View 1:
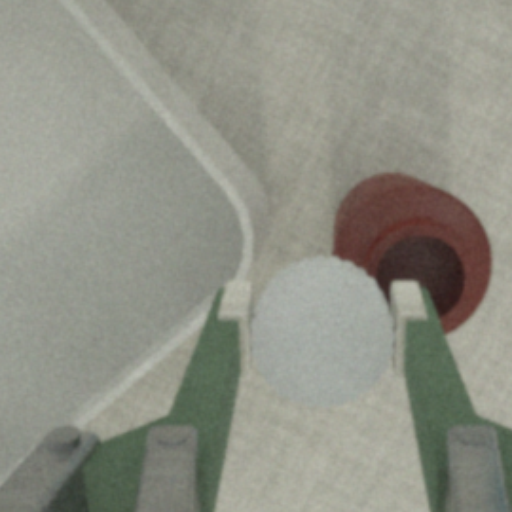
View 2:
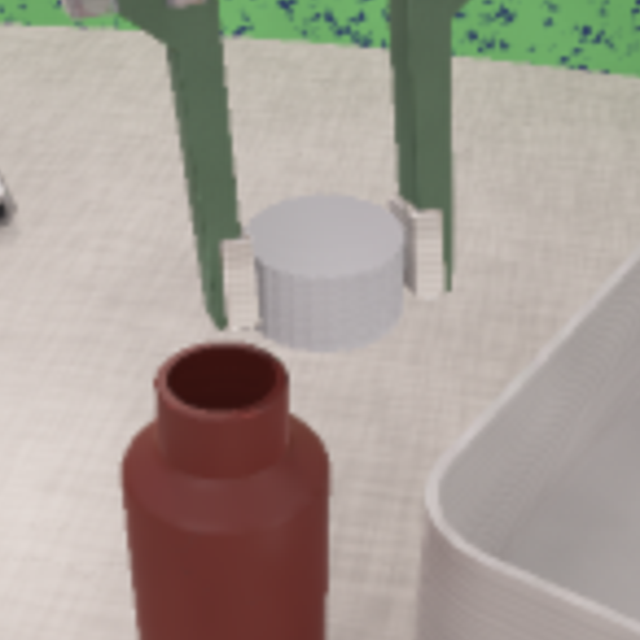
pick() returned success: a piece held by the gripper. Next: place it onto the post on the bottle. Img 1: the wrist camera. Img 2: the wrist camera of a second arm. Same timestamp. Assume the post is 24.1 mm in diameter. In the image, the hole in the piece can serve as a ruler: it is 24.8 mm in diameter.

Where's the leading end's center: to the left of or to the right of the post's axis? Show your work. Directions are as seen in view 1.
Leading end at (322, 321), post at (420, 279)
Gap along the axis ≈ 6.1 mm
Pushed straight on, it lands at (322, 316)
Its miss has a component of 96.8 px to the left
Scale that way ≈ 4.52 px/mm
Offset = 96.8 / 4.52 = 21.4 mm
So: left

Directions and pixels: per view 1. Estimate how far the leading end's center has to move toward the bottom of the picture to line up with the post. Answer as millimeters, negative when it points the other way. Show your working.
Leading end at (322, 321), post at (420, 279)
Gap along the axis ≈ 6.1 mm
Pushed straight on, it lands at (322, 316)
Its miss has a component of 36.8 px toward the bottom of the picture
Scale that way ≈ 4.44 px/mm
Offset = 36.8 / 4.44 = 8.3 mm
So: -8.3

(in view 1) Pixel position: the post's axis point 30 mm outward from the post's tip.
(436, 306)

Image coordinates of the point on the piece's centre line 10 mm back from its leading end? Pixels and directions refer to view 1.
(322, 331)

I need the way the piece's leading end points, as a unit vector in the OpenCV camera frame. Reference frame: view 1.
[0.00, -0.20, 0.98]

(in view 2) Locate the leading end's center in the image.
(324, 307)

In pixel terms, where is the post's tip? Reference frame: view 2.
(221, 377)

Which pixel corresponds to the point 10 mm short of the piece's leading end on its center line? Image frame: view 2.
(324, 261)

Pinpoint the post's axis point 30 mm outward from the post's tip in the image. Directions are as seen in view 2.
(215, 233)

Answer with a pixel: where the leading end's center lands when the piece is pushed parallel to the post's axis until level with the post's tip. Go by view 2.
(324, 334)
